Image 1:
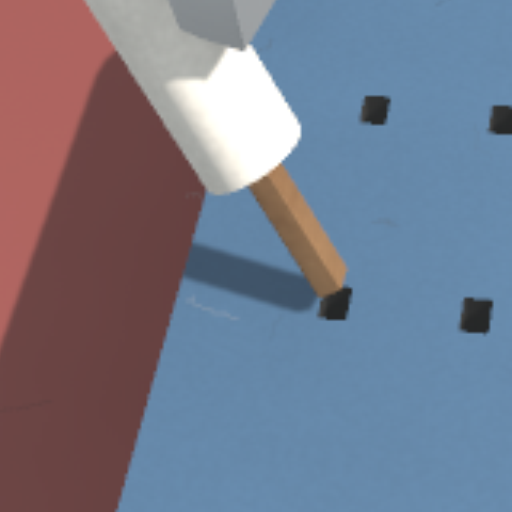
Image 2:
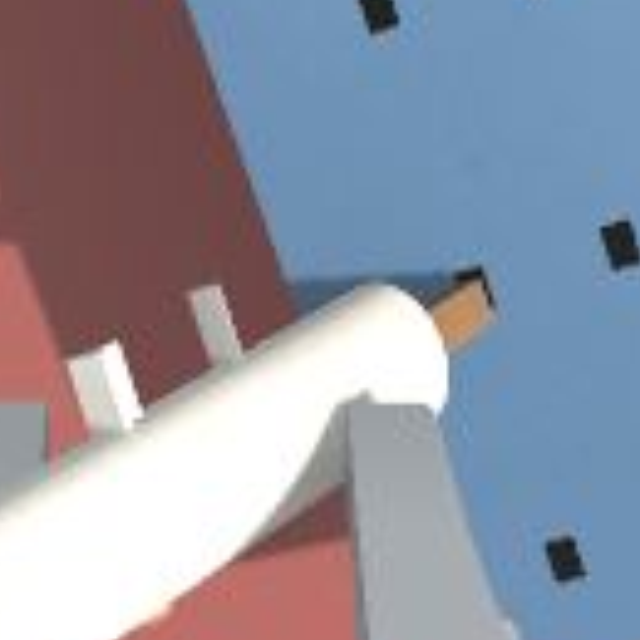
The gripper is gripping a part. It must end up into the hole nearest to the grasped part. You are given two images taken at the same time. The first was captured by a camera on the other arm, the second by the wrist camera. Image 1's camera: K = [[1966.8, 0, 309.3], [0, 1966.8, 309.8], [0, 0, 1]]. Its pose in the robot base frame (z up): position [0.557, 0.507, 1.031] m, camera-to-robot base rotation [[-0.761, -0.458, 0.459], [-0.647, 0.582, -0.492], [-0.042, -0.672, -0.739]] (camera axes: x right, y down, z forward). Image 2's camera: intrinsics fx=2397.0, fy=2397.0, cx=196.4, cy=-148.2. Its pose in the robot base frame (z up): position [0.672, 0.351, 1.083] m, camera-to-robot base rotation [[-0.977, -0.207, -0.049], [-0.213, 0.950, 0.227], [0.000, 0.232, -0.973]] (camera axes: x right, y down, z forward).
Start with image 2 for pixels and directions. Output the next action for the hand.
Swing the part's back end 31° to the right and 14° away from the viewer, pivoting on its leading end. Twist it 5° clockwise, as seen from its back end. Then push it straight in.
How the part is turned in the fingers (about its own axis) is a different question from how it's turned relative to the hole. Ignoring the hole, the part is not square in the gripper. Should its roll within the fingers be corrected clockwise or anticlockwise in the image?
Clockwise
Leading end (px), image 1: (333, 283)
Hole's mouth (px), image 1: (335, 302)
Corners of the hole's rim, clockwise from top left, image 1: (324, 284), (352, 287), (346, 320), (317, 318)
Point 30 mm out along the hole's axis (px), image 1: (321, 32)
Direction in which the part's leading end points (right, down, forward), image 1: [0.50, 0.78, 0.39]
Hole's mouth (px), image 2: (473, 291)
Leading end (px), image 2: (475, 303)
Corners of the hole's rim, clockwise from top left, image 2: (450, 274), (481, 264), (496, 308), (465, 318)
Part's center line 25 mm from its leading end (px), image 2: (310, 406)
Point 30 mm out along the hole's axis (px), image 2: (523, 475)
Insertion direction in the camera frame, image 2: [0.00, -0.23, 0.97]
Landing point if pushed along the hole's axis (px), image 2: (472, 290)
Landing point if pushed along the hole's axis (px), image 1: (334, 302)
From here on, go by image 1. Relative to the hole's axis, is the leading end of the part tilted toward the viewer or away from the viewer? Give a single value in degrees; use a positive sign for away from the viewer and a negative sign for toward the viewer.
-21
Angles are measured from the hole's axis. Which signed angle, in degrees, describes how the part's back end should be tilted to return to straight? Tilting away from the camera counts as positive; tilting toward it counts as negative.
-21°
